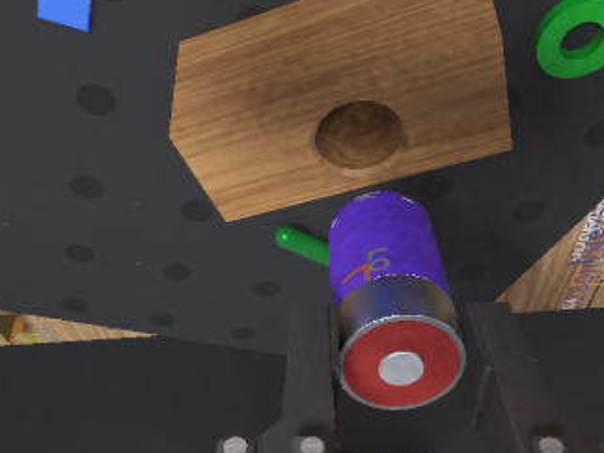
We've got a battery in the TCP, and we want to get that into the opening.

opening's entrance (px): [359, 140]
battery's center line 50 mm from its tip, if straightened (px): [393, 374]
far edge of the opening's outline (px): [362, 172]
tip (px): [379, 236]
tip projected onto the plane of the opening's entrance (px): [367, 111]
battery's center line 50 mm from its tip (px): [396, 338]

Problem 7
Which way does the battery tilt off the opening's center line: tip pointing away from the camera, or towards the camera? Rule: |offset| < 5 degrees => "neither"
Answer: away

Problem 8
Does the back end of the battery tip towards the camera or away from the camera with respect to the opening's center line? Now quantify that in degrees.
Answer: towards, 18 degrees
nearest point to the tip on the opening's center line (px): [370, 263]

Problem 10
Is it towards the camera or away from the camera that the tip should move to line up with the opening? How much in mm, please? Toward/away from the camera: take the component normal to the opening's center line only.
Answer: away, 13.4 mm

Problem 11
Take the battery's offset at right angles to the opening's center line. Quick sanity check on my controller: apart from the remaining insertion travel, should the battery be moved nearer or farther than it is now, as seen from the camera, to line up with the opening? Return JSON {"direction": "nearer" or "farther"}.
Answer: {"direction": "farther"}
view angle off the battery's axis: 33 degrees

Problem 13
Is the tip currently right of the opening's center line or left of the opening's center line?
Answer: right

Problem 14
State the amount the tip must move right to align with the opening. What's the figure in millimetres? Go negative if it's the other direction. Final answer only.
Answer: -3.9
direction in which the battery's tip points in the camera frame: [0.00, -0.67, 0.74]

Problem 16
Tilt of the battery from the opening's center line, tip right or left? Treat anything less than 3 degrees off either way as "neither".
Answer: neither
